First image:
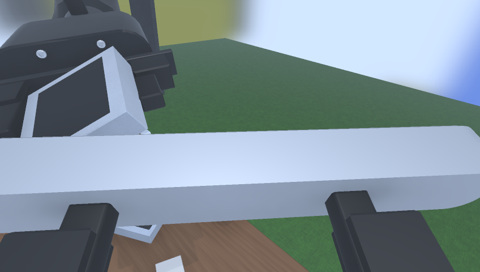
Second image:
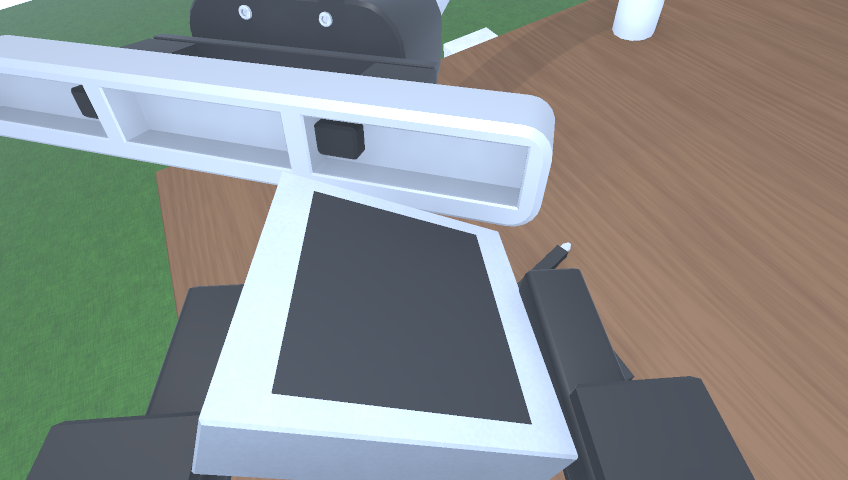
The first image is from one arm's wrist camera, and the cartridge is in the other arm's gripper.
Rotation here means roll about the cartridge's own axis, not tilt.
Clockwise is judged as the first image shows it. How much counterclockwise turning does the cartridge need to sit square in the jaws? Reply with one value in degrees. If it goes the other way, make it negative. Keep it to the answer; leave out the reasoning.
-21

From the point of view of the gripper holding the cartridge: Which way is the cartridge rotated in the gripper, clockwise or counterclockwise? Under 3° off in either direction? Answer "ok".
Clockwise

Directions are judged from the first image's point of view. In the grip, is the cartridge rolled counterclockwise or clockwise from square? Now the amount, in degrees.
21° counterclockwise

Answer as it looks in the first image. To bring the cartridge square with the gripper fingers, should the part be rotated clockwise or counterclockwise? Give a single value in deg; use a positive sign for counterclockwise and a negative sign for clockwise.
-21
